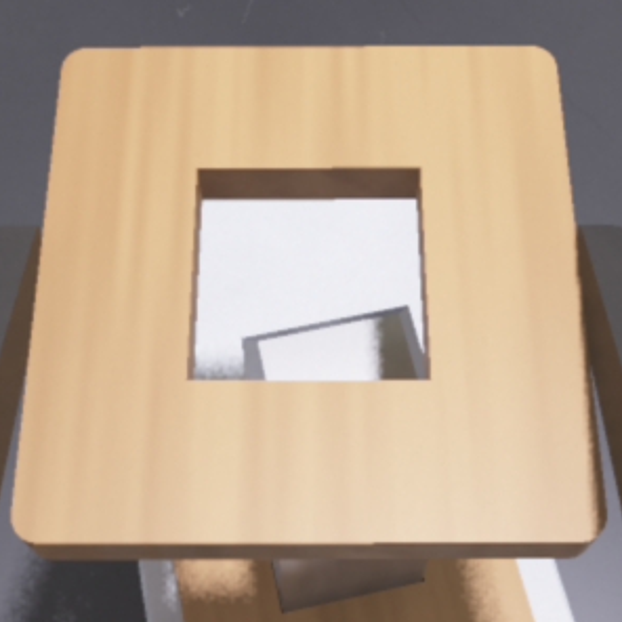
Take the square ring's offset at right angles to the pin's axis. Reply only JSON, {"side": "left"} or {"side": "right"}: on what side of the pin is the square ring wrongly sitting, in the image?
{"side": "left"}
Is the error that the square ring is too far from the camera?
No
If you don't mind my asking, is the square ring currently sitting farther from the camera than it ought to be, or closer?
closer
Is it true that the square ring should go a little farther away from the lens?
Yes
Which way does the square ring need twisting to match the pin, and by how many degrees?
Counterclockwise, 12°
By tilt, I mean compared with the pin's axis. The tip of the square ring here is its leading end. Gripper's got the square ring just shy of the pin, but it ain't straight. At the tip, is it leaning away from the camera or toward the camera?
Away
